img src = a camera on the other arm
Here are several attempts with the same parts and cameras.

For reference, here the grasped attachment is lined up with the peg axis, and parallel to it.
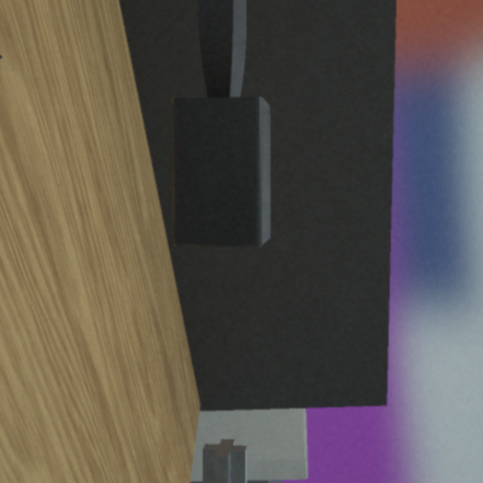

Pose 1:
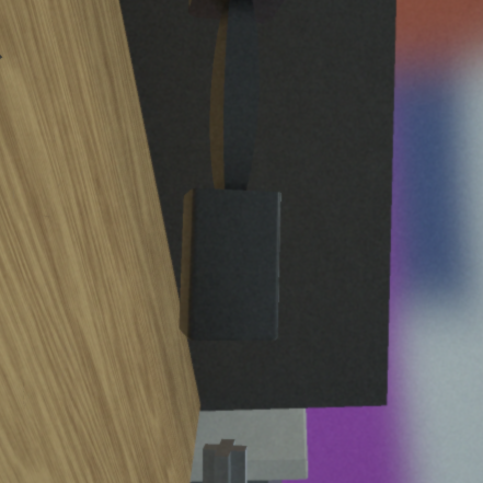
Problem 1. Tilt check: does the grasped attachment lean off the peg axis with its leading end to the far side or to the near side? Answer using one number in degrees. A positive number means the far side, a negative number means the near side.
-7

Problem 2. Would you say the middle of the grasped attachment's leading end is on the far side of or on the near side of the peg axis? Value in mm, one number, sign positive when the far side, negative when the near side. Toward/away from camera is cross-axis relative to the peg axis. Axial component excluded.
-1

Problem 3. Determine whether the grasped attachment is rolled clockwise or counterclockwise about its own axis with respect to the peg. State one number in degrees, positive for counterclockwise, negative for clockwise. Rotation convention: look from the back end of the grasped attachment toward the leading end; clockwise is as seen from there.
19

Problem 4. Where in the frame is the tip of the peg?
(224, 447)

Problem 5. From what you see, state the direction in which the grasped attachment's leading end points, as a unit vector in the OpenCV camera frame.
[-0.03, 0.99, -0.10]

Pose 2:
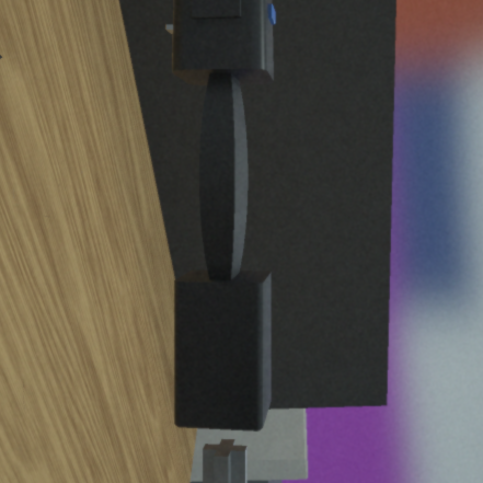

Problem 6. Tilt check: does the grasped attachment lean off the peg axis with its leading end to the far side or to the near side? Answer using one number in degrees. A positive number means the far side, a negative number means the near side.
0

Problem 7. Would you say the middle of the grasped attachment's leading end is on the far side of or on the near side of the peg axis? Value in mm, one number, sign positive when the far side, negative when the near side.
0

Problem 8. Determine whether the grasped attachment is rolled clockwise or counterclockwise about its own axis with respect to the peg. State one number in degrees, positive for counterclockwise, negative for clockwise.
0

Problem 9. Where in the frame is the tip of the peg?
(224, 447)

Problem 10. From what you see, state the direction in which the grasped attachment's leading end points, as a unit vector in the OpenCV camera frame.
[0.00, 1.00, 0.02]

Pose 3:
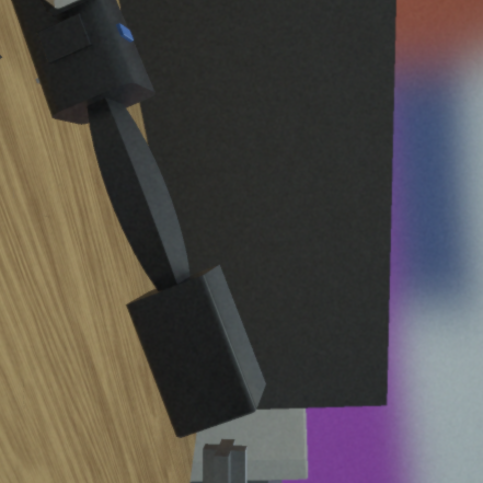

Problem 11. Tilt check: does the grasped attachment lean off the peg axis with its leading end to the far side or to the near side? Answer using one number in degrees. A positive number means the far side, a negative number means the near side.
-4

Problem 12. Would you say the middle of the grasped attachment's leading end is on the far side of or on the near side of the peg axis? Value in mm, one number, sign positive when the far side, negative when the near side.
1

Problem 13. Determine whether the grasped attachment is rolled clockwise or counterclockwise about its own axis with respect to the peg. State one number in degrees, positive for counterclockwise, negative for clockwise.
-1

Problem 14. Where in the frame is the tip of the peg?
(224, 447)

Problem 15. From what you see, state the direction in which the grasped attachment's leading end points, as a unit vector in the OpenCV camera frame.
[0.36, 0.93, -0.03]

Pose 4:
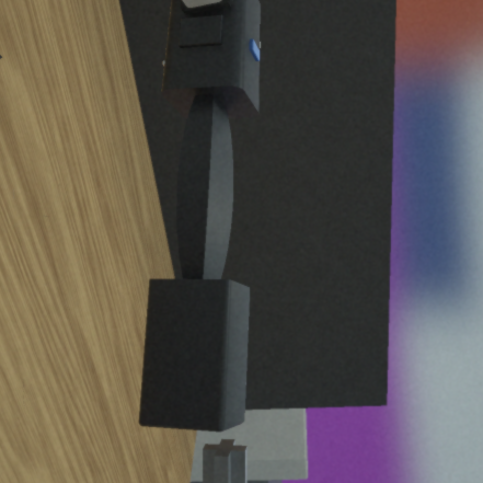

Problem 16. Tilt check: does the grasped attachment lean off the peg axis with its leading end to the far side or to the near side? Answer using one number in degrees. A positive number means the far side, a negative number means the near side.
-14

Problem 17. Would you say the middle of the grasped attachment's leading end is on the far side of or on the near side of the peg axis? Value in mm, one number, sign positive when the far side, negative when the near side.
-1

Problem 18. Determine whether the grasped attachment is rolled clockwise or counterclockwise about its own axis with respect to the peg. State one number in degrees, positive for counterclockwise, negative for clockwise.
-7

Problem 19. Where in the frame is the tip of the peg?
(224, 447)

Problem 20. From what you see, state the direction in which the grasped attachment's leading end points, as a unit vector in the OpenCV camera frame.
[-0.04, 0.97, -0.23]

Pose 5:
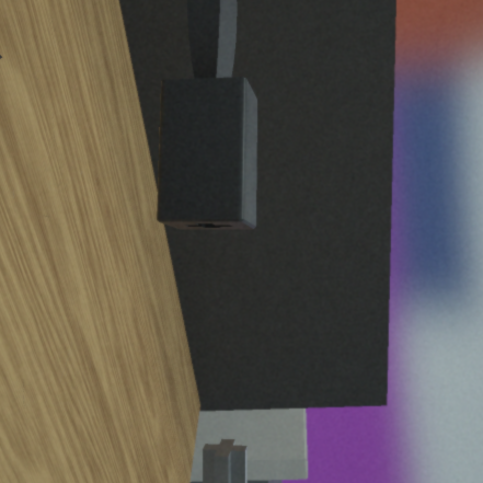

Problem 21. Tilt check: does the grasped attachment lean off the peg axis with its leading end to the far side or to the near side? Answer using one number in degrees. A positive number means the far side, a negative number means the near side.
-9

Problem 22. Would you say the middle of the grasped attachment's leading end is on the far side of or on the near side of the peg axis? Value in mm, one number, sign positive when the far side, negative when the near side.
0

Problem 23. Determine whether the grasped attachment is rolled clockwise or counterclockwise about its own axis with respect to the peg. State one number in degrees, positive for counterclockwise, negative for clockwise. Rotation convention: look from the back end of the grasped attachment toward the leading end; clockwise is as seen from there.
-2

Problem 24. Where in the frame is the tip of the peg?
(224, 447)

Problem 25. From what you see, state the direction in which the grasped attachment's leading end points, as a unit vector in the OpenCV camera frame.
[-0.01, 0.99, -0.14]
